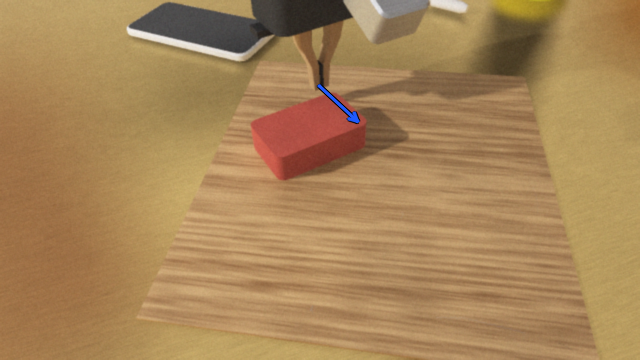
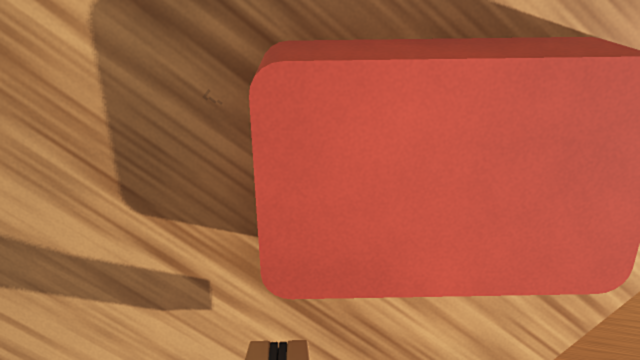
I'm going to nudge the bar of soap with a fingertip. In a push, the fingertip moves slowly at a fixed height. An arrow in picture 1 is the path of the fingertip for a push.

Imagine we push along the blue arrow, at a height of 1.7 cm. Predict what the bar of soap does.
It slides, and turns clockwise by about 40° (seen from above).
